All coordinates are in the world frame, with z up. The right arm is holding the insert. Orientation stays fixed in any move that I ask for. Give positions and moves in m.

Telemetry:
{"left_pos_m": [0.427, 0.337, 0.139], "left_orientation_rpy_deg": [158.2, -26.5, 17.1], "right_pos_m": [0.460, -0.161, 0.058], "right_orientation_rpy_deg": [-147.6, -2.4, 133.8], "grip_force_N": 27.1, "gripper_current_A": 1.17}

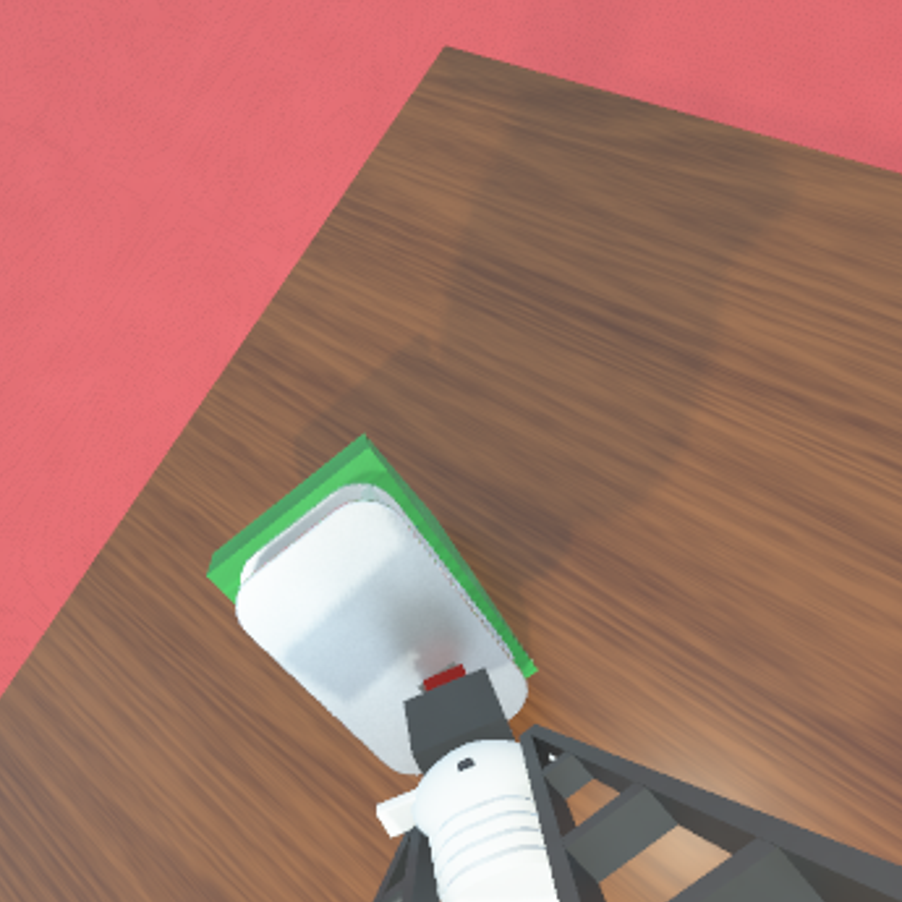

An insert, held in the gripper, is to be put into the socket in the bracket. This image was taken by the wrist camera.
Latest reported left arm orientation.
[158.2, -26.5, 17.1]
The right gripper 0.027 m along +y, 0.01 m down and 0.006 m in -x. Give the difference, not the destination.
[-0.006, 0.027, -0.010]
